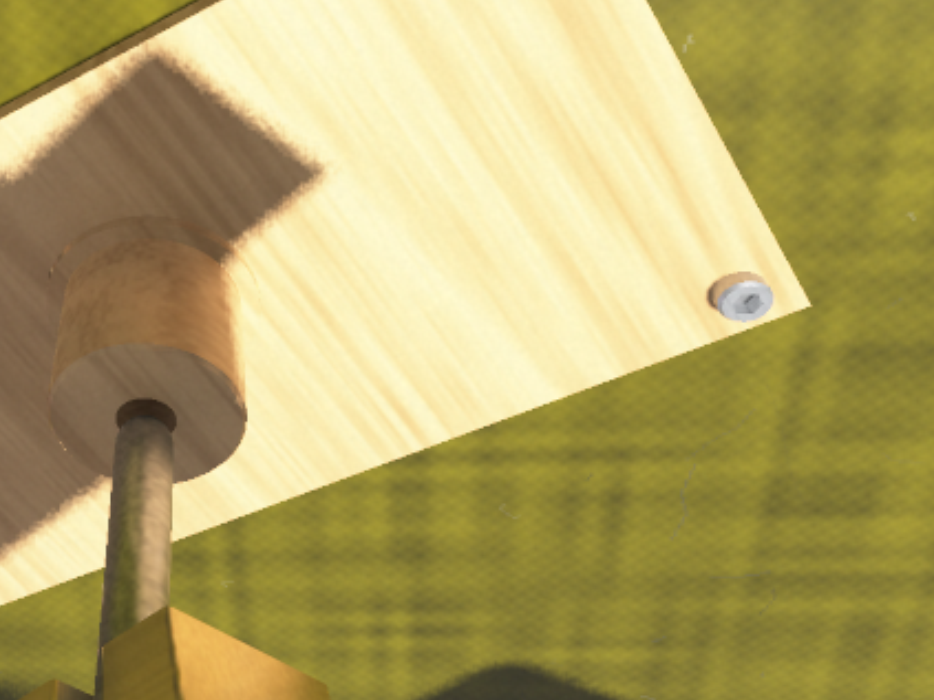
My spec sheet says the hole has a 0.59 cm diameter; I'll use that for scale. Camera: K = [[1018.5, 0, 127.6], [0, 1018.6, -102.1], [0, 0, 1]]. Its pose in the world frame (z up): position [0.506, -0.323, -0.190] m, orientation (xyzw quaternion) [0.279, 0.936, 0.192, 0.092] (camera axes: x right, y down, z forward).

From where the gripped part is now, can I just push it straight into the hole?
Yes. It's lined up and straight, so push it straight in.
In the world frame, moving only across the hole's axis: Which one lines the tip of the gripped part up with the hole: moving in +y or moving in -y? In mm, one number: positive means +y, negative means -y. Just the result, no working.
-0.1
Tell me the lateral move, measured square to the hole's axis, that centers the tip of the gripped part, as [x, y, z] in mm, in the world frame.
[-0.1, -0.1, 0.0]
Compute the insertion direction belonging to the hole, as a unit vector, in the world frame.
[0.00, 0.00, -1.00]
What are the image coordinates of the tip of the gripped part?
(145, 422)
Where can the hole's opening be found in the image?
(146, 420)
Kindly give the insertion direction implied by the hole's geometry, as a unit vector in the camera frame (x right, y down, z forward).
[0.06, -0.41, 0.91]
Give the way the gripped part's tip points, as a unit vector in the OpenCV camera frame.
[0.06, -0.42, 0.91]
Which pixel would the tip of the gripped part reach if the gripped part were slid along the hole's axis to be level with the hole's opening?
(145, 420)
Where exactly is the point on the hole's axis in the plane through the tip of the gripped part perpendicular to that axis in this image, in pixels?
(146, 421)
